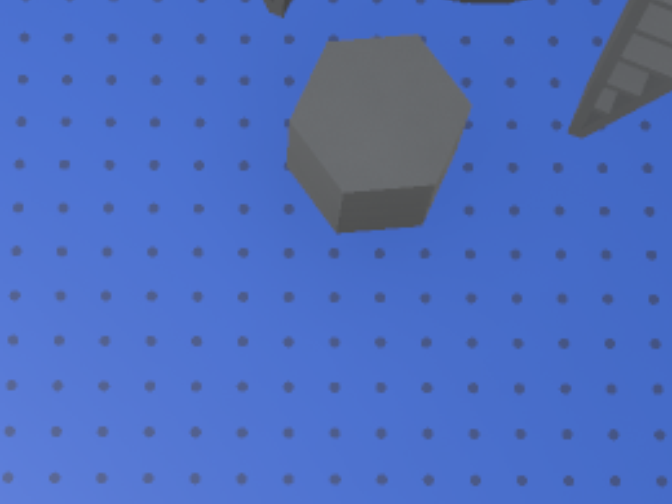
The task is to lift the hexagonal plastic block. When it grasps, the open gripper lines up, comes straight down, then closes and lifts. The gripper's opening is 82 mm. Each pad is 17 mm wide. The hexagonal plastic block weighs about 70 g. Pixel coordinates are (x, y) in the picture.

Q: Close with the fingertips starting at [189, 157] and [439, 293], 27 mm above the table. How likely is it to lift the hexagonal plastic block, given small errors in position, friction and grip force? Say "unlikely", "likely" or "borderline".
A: unlikely
